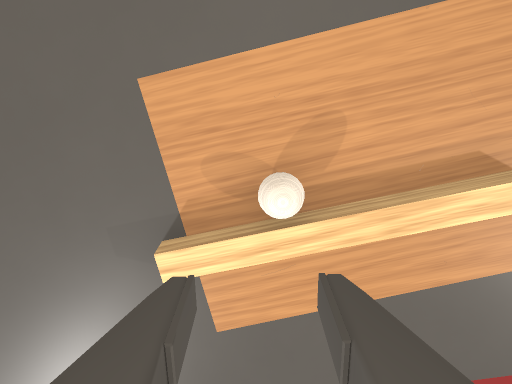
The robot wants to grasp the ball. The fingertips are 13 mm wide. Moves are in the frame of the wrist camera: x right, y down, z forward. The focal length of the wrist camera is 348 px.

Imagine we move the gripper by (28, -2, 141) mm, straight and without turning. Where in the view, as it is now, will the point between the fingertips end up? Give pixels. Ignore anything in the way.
(293, 234)

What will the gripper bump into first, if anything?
The wooden bar
